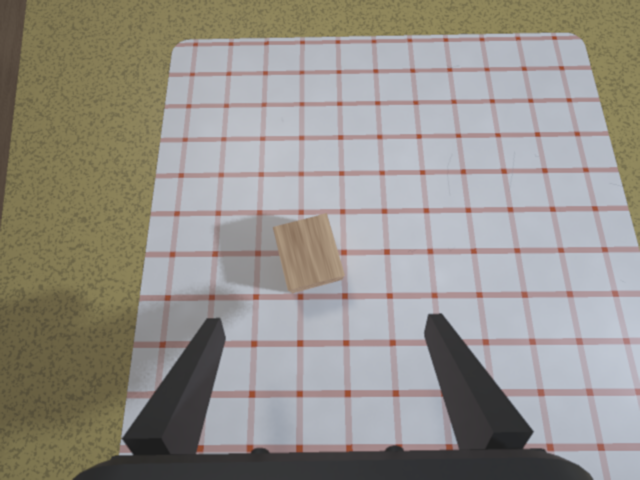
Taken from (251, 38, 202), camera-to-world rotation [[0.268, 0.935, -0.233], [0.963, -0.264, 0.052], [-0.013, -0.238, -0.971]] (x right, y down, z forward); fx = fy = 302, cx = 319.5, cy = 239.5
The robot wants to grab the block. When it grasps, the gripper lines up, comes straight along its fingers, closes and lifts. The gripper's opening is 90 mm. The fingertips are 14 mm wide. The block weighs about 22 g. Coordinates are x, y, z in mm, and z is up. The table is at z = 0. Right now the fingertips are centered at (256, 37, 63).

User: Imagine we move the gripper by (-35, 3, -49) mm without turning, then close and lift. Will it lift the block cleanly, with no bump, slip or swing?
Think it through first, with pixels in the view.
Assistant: Open fingertips: (242, 266) and (384, 263)
Their height above the table: 14 mm
Way in: clear.
The fingers overlap it by 21 mm from their tips.
Width at the pads: 37 mm
Once gripped, the pads press on it about 5° from head-on.
Weight: about 22 g
Center of mass: (309, 254)
The pads can hold that.
Answer: Yes.
